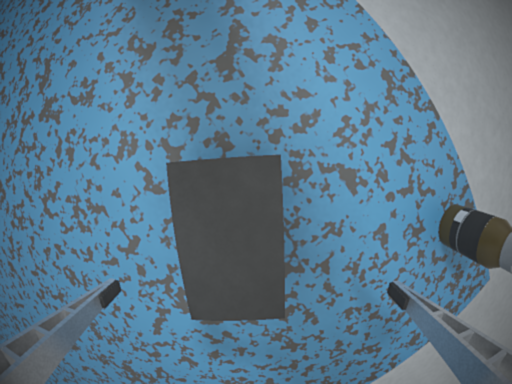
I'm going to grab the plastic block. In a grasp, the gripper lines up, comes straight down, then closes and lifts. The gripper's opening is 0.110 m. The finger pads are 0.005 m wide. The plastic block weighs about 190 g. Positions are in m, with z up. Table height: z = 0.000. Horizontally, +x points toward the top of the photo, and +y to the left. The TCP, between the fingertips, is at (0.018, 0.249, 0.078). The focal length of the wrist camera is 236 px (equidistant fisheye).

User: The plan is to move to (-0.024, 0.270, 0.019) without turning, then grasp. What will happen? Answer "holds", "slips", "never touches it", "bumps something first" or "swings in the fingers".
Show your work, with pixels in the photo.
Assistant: Open fingertips: (147, 291) and (304, 298)
Their height above the table: 0.019 m
Way in: clear.
The fingers overlap it by 0.020 m from their tips.
Width at the pads: 0.056 m
Once gripped, the pads press on it head-on.
Weight: about 190 g
Center of mass: (232, 238), 0.047 m horizontally from the middle of where it's gripped
The pads can hold that.
Answer: holds
